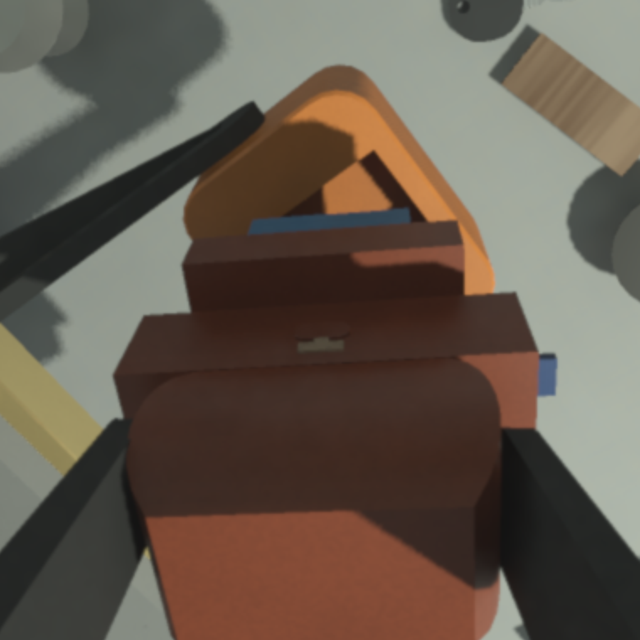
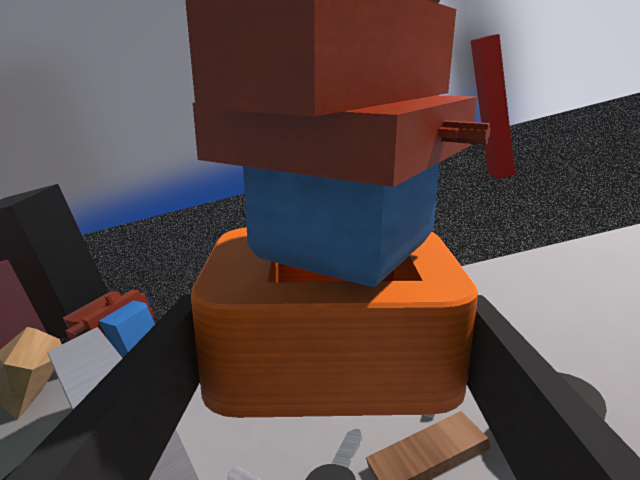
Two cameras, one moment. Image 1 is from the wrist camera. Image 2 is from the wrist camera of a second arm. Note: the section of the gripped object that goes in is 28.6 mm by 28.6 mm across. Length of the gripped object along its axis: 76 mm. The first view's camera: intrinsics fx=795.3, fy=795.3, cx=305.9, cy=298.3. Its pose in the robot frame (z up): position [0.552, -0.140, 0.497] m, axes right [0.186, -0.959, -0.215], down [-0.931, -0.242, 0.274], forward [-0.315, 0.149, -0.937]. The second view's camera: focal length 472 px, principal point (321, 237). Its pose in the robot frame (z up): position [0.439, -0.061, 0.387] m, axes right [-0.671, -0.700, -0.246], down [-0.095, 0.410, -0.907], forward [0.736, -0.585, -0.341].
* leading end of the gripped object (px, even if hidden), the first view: (337, 276)
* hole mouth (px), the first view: (356, 254)
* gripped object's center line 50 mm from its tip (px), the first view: (326, 435)
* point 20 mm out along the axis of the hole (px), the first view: (356, 302)
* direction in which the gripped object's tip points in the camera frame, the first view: [0.06, -0.47, 0.88]
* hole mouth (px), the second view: (340, 252)
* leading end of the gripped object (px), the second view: (344, 250)
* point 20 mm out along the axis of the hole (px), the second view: (341, 163)
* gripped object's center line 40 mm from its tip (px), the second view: (348, 46)
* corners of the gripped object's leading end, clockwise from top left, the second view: (258, 258), (323, 223), (423, 242), (374, 287)
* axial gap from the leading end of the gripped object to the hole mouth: 0.0026 m
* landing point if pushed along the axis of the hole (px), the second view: (344, 261)
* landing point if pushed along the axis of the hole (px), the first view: (337, 270)
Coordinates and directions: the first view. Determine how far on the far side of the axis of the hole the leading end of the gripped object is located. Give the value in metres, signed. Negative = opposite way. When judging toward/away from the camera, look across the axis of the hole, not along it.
+0.0036
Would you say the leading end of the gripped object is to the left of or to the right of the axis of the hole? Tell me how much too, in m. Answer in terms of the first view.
left, 0.0037 m
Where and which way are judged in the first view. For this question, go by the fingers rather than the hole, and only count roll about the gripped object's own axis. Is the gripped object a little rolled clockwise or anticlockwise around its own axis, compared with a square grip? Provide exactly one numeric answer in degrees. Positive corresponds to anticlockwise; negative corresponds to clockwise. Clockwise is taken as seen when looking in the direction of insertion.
+6
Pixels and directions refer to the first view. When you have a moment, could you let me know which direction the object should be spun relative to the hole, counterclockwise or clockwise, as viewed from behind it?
Counterclockwise
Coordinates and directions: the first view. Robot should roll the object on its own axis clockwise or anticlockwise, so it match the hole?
anticlockwise
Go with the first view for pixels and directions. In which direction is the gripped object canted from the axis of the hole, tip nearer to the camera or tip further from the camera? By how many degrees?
0°
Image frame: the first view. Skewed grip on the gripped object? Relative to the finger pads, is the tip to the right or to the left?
right
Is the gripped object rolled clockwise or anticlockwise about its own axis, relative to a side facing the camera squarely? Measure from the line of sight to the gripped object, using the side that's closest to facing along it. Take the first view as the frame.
anticlockwise
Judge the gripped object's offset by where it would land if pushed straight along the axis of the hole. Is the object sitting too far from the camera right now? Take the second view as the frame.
No
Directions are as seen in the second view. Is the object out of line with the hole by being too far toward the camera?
Yes
